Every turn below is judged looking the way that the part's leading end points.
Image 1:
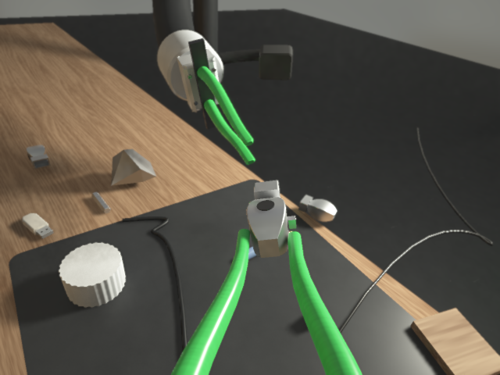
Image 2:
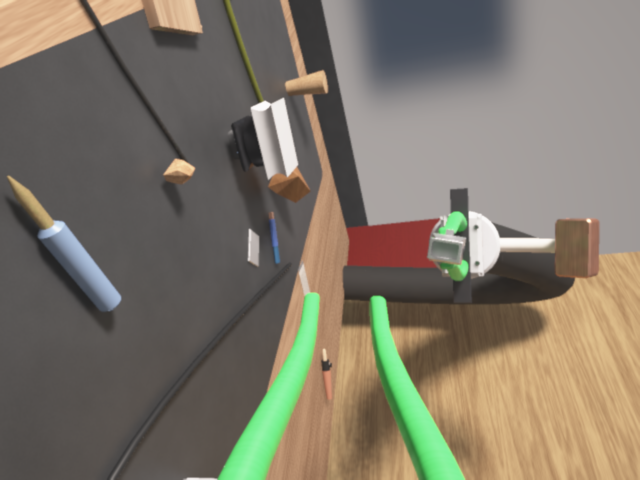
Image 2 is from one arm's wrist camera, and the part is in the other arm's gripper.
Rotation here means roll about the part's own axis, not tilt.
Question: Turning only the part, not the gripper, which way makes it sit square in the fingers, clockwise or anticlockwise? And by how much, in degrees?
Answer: 10.8° clockwise

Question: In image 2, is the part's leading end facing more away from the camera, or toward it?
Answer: Toward
